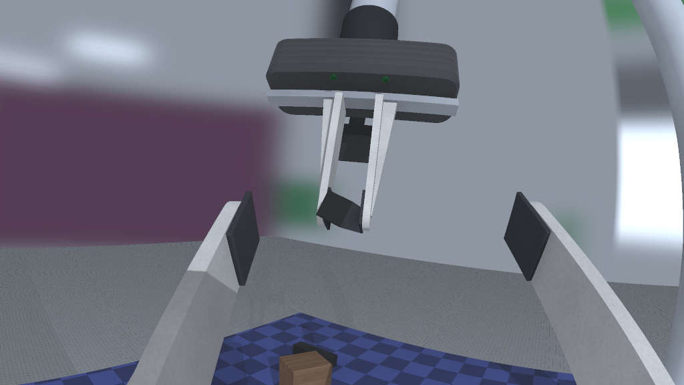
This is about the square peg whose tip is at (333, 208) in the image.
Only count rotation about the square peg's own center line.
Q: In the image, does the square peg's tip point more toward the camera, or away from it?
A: toward
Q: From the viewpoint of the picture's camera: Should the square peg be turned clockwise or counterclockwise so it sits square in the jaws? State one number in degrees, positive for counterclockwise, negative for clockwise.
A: 21
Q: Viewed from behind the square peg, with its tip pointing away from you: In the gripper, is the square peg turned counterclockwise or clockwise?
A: counterclockwise
